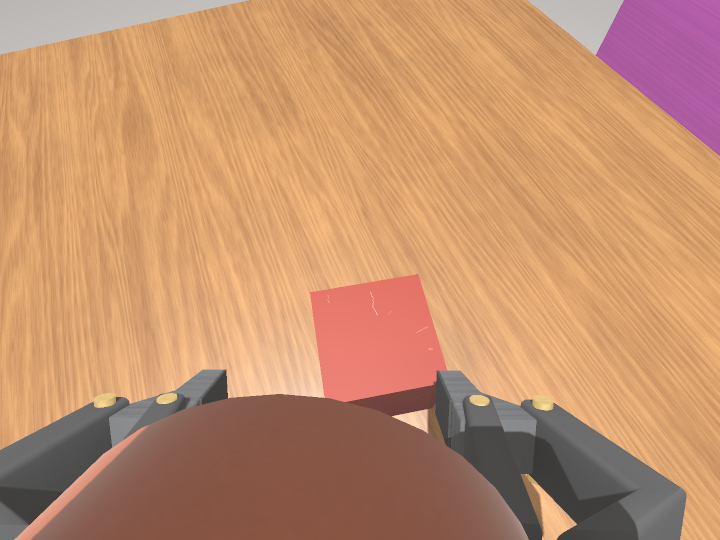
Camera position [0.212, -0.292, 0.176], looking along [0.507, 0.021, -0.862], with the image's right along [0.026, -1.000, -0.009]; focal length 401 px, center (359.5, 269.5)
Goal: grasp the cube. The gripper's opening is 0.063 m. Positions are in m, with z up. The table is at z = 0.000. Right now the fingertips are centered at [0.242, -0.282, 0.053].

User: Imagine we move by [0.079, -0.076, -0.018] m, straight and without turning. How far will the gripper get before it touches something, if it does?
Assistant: About 0.038 m
